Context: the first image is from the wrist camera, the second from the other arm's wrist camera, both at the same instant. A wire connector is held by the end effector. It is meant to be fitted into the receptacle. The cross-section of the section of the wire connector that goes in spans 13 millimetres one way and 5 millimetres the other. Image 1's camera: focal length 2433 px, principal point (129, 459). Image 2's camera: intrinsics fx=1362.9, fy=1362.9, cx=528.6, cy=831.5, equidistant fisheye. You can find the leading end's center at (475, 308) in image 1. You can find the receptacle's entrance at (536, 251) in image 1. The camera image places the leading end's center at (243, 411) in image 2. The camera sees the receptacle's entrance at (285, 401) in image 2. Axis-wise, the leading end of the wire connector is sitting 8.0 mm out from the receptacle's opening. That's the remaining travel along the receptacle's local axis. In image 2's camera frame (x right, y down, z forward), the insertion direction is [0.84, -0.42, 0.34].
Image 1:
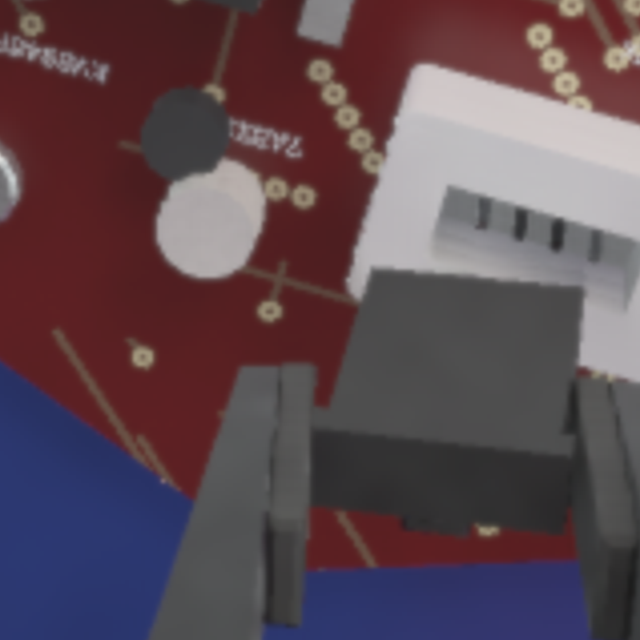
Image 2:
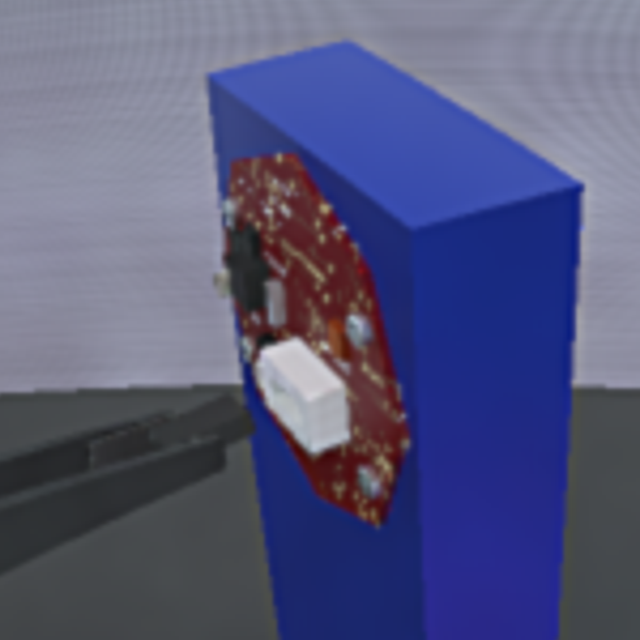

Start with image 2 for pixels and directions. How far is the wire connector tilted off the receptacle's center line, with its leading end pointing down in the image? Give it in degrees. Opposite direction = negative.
-5

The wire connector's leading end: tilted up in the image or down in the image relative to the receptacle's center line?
Up

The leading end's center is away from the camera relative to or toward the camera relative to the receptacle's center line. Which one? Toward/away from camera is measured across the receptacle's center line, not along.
Away

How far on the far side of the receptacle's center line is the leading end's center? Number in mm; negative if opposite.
+3.2

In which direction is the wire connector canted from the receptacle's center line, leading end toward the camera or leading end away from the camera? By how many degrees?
5 deg toward

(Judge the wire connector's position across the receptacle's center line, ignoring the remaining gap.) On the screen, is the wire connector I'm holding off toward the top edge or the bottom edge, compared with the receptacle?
top

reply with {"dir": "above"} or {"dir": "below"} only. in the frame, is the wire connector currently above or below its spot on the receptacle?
{"dir": "above"}

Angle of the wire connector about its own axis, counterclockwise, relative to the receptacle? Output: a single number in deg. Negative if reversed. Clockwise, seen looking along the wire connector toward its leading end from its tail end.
+14
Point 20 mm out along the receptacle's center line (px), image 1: (520, 398)
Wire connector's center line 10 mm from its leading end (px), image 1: (455, 399)
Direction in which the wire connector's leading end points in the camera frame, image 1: [0.23, -0.58, 0.78]
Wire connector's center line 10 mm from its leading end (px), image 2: (198, 432)
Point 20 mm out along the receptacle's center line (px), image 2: (193, 434)
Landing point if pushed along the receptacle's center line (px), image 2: (279, 398)
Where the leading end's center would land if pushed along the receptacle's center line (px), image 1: (484, 254)

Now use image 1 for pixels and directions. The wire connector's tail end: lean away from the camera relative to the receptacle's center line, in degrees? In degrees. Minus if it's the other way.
+6

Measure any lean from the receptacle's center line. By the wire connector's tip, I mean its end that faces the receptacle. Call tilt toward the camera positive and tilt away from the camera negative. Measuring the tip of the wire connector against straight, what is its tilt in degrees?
+6°

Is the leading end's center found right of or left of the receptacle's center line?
Left

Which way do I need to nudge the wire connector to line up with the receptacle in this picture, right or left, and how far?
Right, 3.3 mm
